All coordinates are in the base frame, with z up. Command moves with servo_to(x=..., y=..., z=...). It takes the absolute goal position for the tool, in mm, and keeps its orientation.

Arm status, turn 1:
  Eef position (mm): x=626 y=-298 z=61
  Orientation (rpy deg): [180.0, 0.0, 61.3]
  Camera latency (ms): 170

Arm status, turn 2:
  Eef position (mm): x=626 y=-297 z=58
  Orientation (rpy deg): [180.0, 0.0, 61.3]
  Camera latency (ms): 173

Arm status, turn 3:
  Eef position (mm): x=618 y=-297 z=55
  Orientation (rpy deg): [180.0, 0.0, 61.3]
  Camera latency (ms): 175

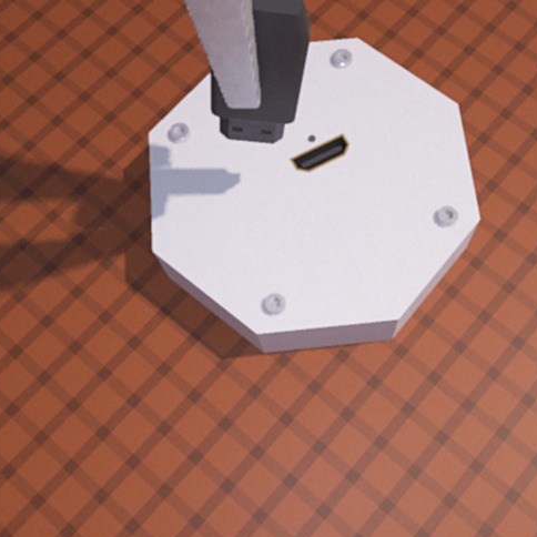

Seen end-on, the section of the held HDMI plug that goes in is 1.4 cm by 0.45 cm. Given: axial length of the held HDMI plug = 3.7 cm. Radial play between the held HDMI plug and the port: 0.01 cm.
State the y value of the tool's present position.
-297

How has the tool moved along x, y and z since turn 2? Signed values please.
x=-8 y=0 z=-3

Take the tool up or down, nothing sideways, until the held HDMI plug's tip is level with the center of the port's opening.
servo_to(x=618, y=-297, z=36)

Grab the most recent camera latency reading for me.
175 ms
